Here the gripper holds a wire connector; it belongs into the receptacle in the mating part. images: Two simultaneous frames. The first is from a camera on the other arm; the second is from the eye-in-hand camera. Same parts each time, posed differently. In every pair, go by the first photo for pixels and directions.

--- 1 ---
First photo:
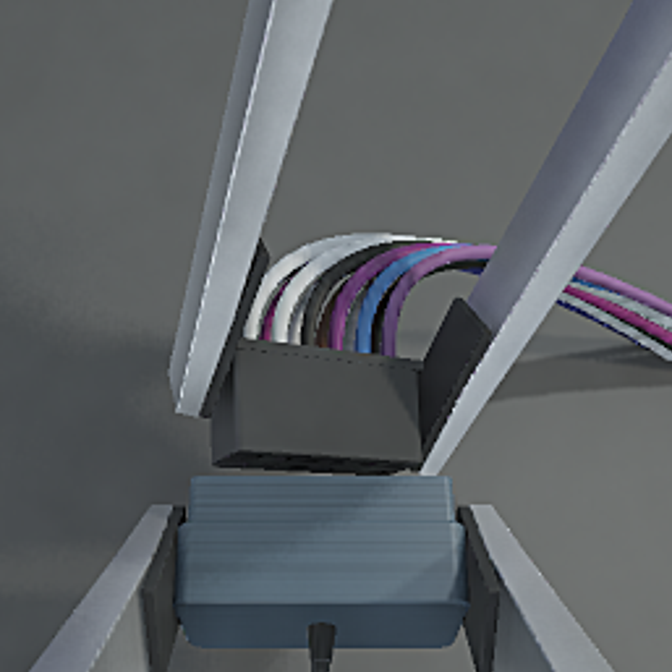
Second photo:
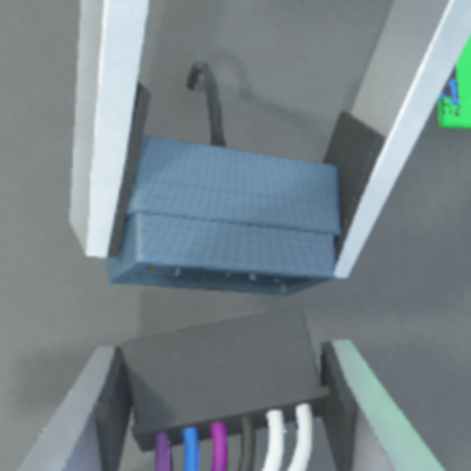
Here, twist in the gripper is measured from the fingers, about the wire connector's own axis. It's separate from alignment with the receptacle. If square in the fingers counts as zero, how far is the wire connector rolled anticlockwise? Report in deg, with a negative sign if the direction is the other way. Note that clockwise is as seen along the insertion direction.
1
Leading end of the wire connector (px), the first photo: (318, 465)
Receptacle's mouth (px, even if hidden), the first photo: (321, 501)
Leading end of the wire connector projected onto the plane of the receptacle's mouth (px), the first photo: (318, 516)
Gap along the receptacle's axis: 11.1 mm

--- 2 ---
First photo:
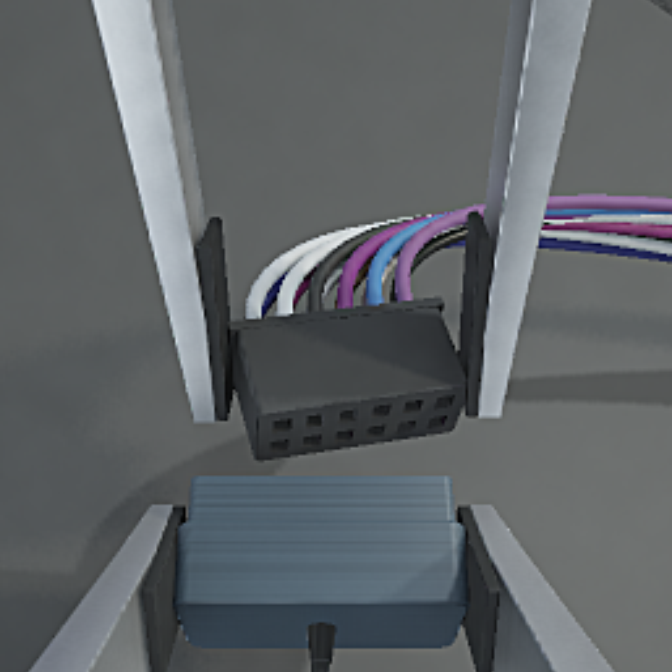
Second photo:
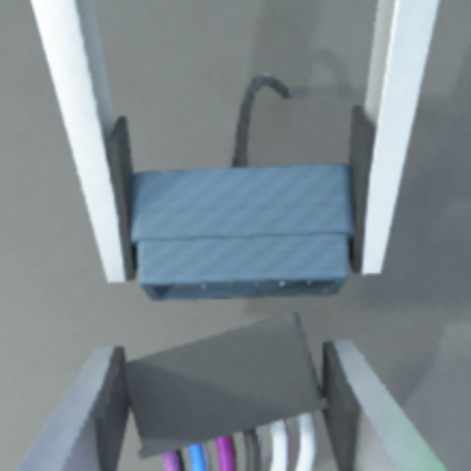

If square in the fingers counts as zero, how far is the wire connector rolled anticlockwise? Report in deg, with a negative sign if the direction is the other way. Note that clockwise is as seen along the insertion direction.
9
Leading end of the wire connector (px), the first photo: (362, 424)
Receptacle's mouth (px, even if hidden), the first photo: (321, 501)
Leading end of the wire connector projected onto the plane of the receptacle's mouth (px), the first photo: (363, 482)
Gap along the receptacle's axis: 11.9 mm

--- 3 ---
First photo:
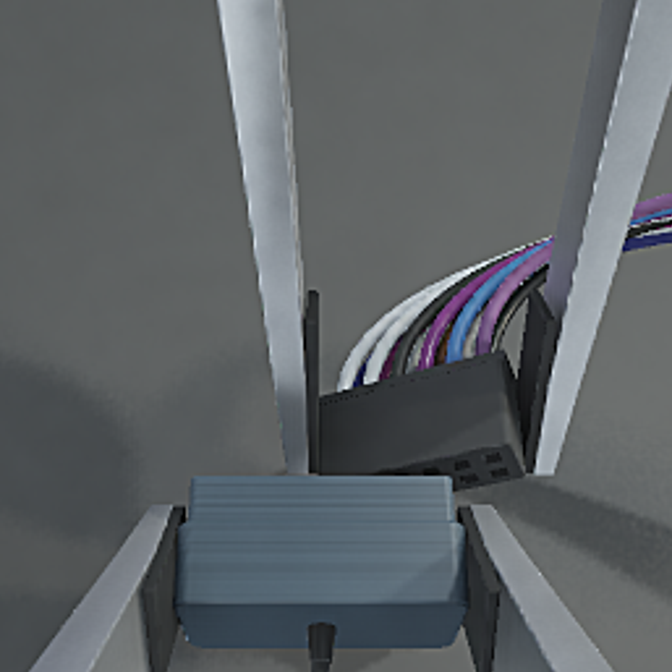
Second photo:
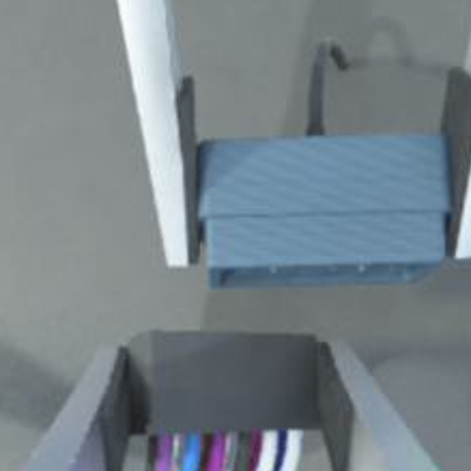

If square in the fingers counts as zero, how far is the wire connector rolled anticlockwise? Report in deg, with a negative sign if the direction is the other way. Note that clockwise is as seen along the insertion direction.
-24
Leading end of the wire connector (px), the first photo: (420, 481)
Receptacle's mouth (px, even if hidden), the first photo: (321, 501)
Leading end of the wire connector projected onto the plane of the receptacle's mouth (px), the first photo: (423, 529)
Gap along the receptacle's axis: 10.4 mm
